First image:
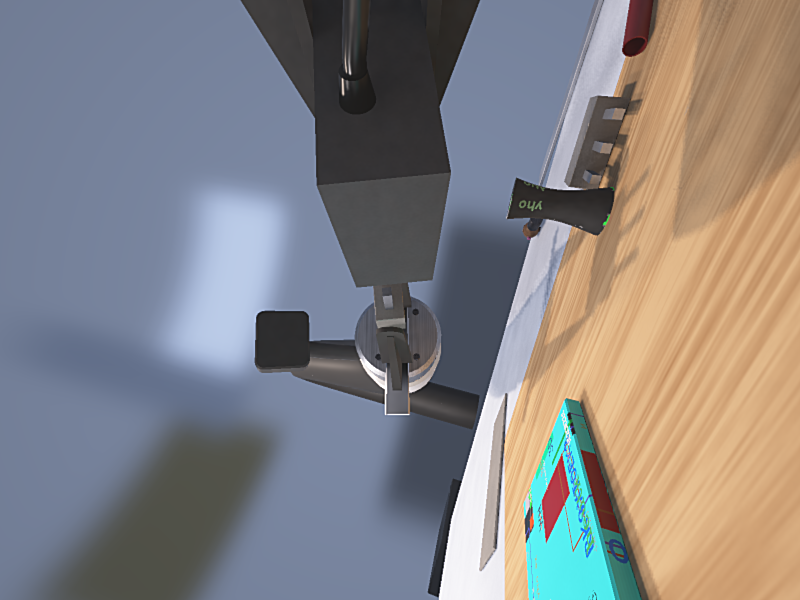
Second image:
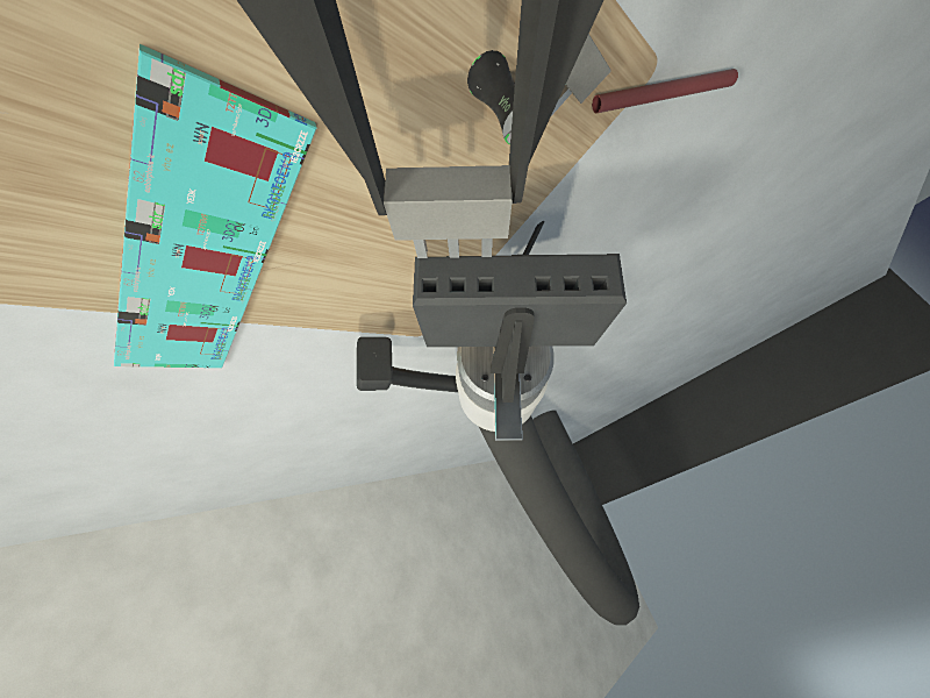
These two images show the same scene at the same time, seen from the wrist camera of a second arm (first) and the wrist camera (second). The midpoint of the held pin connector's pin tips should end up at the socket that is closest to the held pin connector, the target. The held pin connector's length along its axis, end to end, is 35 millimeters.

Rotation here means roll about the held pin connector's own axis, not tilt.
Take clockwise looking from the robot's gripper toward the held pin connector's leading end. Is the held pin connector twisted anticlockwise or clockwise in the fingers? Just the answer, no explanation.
Clockwise

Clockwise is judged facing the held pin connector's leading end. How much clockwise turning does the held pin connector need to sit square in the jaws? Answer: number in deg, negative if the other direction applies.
+5

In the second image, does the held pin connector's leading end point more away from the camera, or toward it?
Away

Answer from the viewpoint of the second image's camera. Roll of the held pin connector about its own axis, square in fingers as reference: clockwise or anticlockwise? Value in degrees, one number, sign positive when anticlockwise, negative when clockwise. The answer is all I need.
-5
